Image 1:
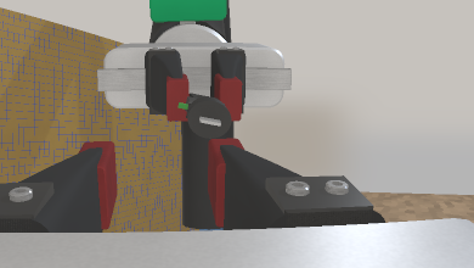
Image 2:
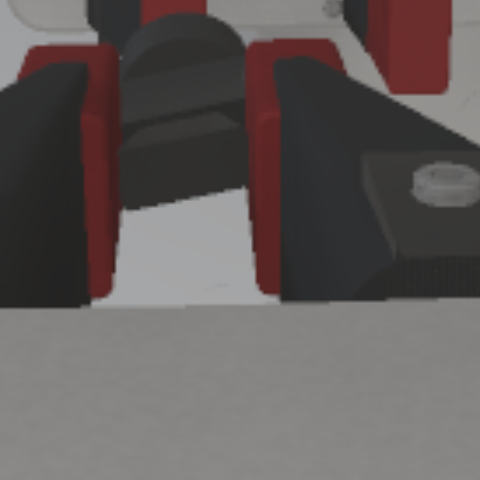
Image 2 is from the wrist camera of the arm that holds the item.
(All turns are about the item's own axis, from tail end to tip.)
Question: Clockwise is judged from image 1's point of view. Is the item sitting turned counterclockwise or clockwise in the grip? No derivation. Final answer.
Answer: clockwise

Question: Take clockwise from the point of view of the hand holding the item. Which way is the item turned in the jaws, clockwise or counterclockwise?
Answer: counterclockwise
